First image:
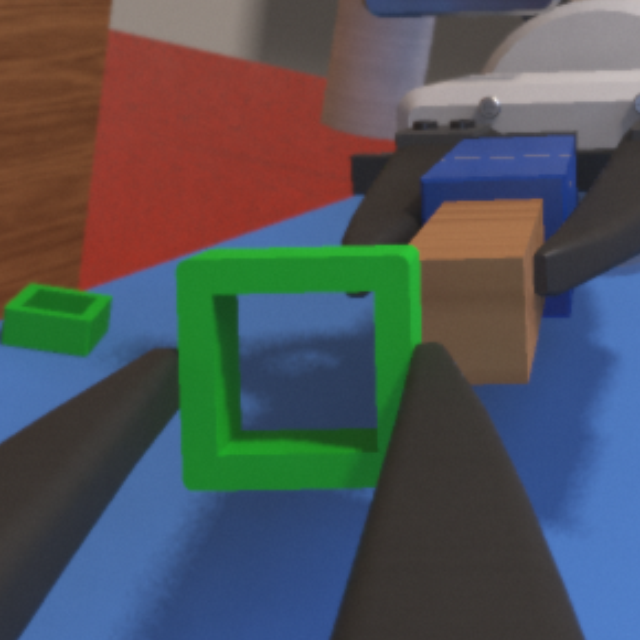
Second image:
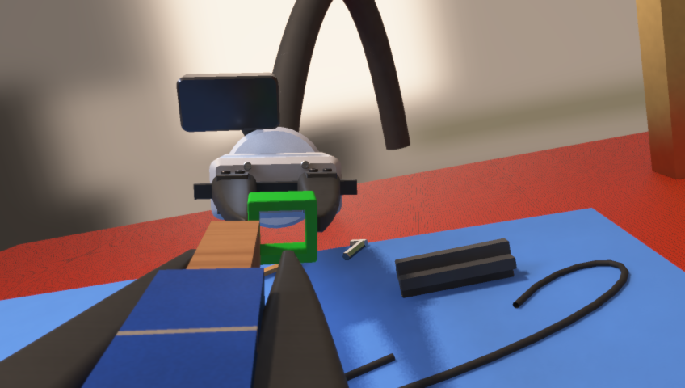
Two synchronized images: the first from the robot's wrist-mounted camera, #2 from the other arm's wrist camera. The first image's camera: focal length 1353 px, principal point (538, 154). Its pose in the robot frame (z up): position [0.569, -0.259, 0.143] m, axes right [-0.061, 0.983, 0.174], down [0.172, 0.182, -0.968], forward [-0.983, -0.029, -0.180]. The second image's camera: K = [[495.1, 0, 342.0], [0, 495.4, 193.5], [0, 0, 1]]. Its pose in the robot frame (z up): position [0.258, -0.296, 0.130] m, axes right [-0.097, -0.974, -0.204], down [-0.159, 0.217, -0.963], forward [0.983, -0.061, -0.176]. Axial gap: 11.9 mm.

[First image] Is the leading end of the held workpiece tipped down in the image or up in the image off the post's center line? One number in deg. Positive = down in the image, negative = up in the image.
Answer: 4

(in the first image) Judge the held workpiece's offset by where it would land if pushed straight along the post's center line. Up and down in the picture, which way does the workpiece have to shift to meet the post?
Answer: Up

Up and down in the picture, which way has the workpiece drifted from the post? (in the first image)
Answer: Down

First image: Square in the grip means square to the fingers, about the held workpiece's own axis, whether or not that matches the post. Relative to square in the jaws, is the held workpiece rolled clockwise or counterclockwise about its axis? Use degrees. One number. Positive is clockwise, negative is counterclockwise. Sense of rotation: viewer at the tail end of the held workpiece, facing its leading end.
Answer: 0
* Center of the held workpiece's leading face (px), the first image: (314, 354)
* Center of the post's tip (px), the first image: (461, 322)
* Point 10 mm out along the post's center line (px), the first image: (452, 342)
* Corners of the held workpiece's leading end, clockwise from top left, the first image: (203, 248), (419, 244), (425, 460), (209, 464)
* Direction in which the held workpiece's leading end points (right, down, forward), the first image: [0.02, -0.03, 1.00]
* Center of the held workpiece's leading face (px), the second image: (283, 233)
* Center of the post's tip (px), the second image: (236, 243)
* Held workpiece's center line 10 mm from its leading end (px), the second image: (282, 223)
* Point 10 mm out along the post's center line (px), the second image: (239, 234)
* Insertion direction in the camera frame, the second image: [0.11, 0.23, -0.97]
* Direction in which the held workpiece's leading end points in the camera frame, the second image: [0.14, 0.29, -0.95]
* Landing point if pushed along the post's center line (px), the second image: (283, 244)
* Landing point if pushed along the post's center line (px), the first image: (335, 329)

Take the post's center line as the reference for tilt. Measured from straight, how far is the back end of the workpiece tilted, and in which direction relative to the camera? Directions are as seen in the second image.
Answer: 4°, toward the camera

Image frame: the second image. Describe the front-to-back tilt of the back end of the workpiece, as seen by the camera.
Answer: Leaning toward the camera
